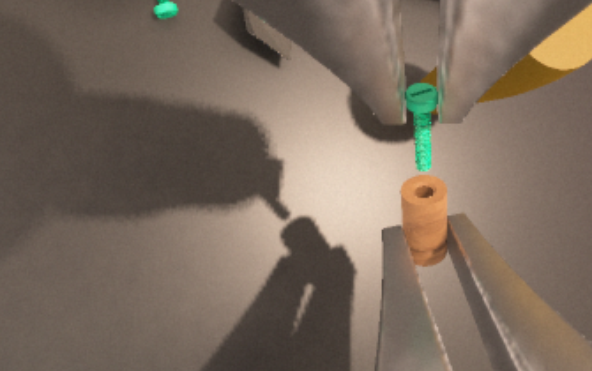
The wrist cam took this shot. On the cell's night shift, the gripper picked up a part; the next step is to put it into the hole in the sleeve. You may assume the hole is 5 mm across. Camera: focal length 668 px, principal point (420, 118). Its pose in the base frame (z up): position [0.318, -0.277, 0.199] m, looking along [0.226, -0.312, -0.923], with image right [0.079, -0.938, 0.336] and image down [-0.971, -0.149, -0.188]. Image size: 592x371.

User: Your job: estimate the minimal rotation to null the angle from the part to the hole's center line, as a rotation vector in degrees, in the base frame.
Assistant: [-1, 8, -3]
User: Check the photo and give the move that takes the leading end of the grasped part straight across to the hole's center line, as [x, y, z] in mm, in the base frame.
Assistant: [0.9, -0.1, -0.9]
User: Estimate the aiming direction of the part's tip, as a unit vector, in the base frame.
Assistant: [-0.55, -0.34, -0.76]
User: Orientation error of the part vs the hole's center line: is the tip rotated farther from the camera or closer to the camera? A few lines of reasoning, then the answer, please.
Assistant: Tip at (423, 166)
20 mm back along its center line: (421, 107)
If it were straight, that would be at (421, 99)
The difference has a component of 7.2 px closer to the camera
At about 2.35 px/mm, that's 7.2 / 2.35 = 3.1 mm
Its tail end leans asin(3.1 / 20) = 9° that way, so its tip points farther from the camera
So: farther
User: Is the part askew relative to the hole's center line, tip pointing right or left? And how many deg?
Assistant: 0 deg
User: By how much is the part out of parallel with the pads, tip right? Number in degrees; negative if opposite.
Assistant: 0
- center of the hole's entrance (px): (423, 189)
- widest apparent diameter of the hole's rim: 19 px
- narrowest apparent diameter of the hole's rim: 13 px
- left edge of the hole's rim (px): (414, 190)
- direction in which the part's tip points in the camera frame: [0.02, 0.73, 0.69]
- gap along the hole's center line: 8.8 mm
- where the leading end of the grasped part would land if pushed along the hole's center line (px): (424, 192)
